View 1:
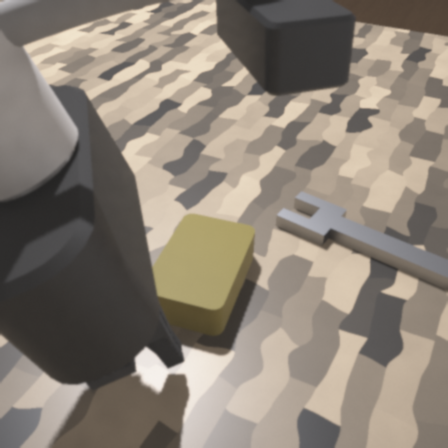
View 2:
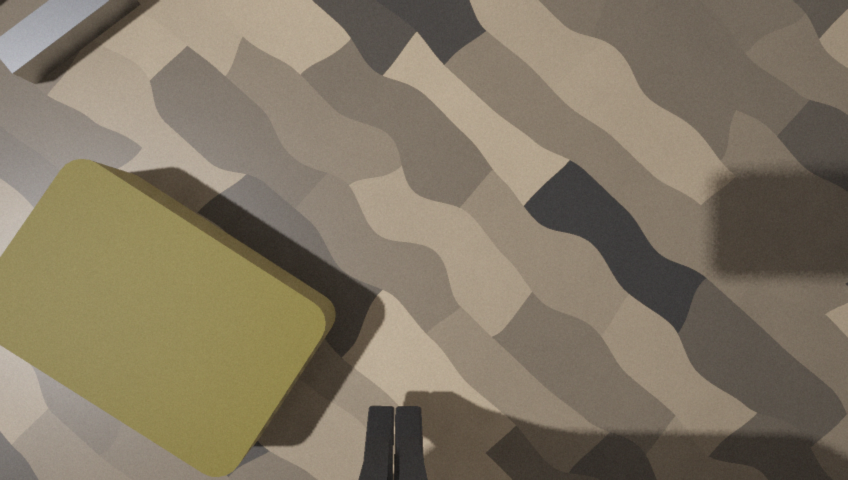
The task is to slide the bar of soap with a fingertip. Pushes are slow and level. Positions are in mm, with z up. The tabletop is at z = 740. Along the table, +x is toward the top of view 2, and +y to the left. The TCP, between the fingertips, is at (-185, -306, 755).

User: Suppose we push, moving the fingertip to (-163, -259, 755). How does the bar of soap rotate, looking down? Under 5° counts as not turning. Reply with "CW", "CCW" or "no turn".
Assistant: no turn
